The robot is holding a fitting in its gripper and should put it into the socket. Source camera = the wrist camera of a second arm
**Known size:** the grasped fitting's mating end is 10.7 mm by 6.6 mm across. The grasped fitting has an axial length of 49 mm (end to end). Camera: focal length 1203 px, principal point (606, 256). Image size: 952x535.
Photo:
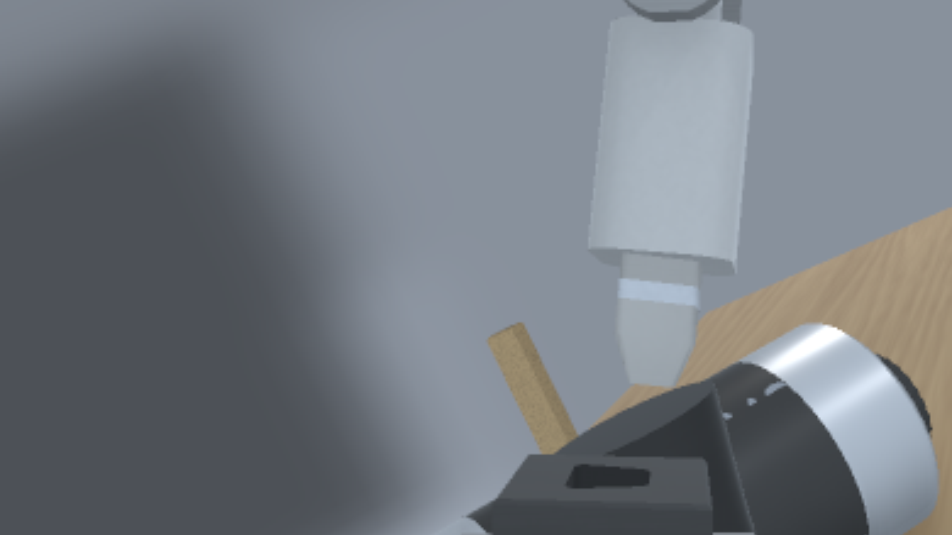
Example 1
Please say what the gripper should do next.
Tilt the fitting's back end 5° left and 6° towards the camera, pivoting on its tip. Turn it 4° counterclockwise, as seen from its back end. Move the fitting 0.4 cm left and 0.2 cm away from the camera. Then push it straight in.

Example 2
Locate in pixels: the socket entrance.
(609, 476)

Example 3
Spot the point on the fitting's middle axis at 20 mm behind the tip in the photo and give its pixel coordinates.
(673, 163)

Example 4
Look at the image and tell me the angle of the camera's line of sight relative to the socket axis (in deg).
79

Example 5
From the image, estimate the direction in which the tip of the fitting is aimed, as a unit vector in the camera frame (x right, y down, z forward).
[-0.10, 0.99, -0.10]

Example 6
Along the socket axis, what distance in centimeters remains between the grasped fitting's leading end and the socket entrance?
0.9 cm

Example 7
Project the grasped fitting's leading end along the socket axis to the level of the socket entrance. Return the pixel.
(651, 481)

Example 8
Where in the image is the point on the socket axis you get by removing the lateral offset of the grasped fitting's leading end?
(611, 382)

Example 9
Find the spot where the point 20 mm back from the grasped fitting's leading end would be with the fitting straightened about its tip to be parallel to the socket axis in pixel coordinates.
(655, 159)
